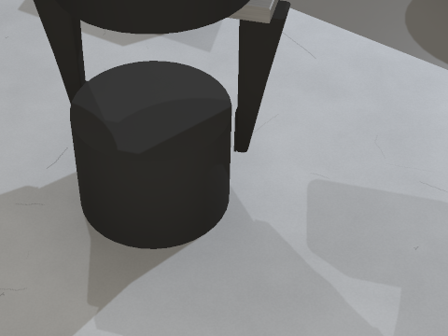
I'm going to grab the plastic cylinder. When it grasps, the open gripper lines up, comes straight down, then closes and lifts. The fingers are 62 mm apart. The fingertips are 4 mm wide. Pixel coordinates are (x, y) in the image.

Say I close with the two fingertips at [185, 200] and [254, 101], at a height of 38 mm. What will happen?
It slips out as the fingers close.
